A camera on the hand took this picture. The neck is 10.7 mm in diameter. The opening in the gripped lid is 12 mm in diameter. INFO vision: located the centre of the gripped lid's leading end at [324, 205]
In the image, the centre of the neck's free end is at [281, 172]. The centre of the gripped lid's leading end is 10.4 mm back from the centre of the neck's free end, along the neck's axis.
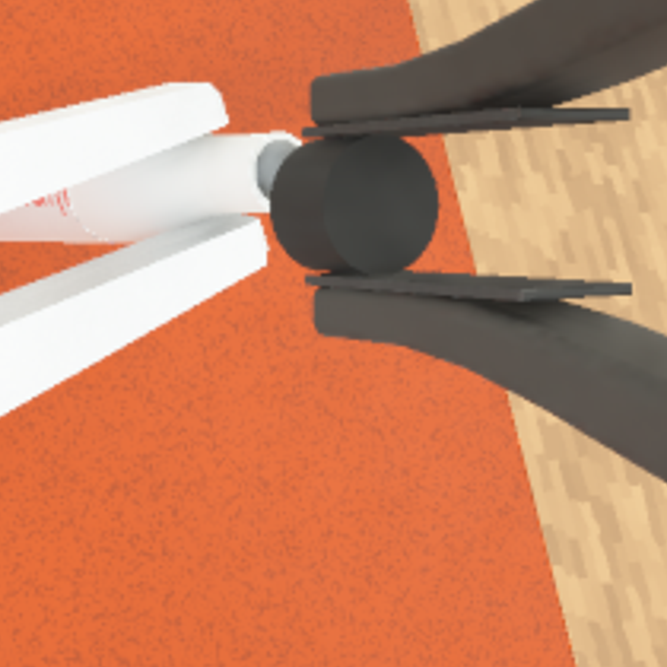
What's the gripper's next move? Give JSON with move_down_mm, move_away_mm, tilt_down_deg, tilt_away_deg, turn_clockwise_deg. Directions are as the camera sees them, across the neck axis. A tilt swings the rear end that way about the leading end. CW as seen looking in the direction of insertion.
{"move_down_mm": -4.5, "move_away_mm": 1.5, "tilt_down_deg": 0, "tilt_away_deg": 6, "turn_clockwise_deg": 0}
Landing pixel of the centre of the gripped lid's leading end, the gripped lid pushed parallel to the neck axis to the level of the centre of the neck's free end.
[273, 206]
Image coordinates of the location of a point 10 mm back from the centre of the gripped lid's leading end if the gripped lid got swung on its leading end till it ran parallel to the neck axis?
[378, 204]
